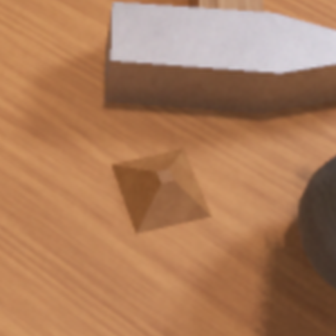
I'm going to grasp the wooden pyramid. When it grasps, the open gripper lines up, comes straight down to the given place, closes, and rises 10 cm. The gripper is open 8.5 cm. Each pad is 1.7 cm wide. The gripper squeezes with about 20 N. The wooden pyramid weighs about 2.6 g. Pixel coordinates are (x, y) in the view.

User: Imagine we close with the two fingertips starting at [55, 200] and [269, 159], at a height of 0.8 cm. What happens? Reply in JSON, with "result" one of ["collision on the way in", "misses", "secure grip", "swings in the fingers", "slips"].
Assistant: {"result": "slips"}
